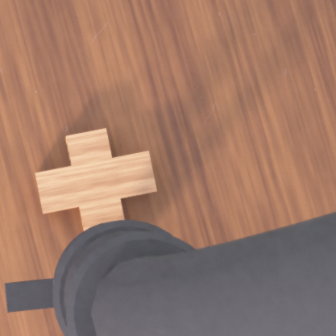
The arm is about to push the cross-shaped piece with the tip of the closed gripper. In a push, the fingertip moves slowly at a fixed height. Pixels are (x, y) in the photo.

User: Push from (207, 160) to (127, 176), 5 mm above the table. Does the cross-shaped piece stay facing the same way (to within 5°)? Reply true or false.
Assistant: true
